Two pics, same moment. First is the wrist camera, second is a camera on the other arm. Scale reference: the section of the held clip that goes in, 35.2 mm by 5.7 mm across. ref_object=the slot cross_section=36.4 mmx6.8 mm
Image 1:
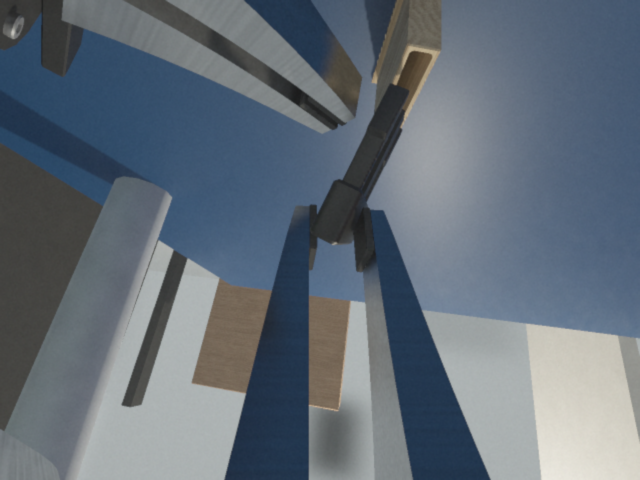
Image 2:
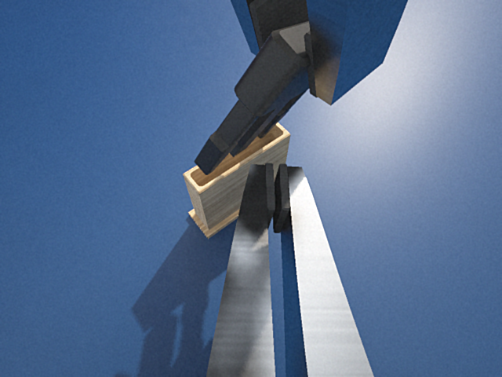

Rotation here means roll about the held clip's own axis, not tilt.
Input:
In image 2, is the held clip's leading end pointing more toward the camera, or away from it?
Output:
away
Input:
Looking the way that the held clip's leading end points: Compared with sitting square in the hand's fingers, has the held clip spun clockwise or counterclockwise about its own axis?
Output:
counterclockwise
